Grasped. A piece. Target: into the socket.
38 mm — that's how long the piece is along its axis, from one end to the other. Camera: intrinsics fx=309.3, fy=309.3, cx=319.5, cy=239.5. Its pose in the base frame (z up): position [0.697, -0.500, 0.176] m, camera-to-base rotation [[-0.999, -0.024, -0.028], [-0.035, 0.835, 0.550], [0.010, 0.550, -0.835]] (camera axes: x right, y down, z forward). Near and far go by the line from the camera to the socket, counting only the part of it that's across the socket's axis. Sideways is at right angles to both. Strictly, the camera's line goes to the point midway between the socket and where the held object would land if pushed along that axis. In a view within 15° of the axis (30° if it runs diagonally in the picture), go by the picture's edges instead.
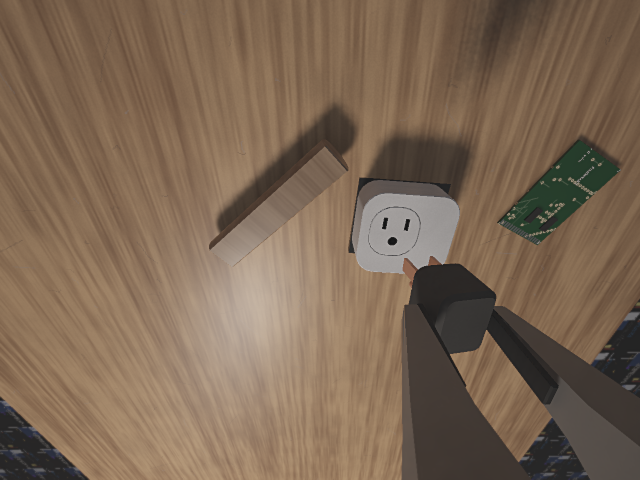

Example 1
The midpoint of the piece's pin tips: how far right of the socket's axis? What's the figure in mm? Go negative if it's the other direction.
0.0

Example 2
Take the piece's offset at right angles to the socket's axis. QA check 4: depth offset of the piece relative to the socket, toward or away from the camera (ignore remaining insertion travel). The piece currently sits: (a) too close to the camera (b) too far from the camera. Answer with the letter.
b

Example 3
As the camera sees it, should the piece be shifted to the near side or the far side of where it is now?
the near side

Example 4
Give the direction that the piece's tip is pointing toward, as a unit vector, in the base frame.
[0.18, 0.13, -0.97]

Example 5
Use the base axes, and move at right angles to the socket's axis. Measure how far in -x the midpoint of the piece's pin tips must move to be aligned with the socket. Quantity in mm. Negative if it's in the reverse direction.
-1.2

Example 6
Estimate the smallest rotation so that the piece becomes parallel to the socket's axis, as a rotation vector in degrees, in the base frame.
[-2, 10, 1]

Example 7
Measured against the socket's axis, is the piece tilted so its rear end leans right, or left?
right

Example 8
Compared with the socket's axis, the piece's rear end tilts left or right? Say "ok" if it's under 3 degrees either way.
right
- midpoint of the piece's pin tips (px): [415, 272]
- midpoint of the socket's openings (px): [394, 232]
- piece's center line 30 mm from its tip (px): [452, 313]
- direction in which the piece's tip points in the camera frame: [-0.20, -0.43, 0.88]
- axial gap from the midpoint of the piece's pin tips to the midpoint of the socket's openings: 38.6 mm
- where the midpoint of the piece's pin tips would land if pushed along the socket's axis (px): [395, 235]
